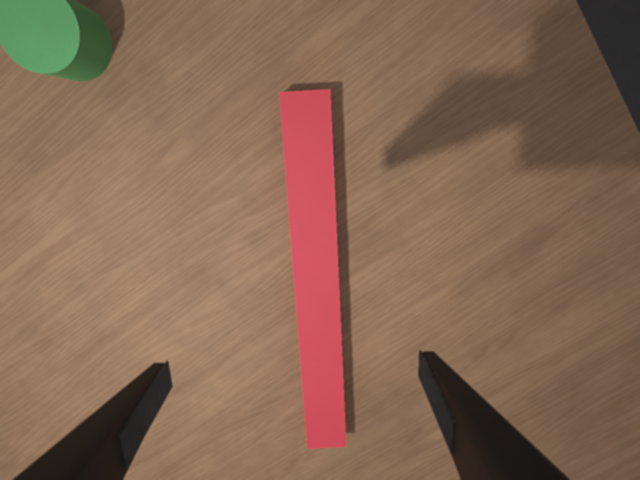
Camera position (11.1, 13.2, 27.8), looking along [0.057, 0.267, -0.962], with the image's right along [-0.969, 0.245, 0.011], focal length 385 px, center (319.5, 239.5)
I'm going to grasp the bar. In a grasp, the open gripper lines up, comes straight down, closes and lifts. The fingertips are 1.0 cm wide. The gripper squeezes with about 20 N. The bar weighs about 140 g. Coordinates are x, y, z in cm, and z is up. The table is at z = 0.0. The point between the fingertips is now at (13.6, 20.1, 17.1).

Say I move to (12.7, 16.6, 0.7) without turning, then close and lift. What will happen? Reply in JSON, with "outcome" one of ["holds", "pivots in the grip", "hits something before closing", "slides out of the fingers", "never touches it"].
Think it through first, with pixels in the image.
Open fingertips: (249, 186) and (361, 181)
Their height above the table: 0.7 cm
Way in: clear.
The fingers overlap it by 1.0 cm from their tips.
Width at the pads: 3.2 cm
Once gripped, the pads press on it head-on.
Weight: about 140 g
Center of mass: (317, 288), 7.9 cm horizontally from the middle of where it's gripped
The pads can hold that.
Answer: {"outcome": "holds"}
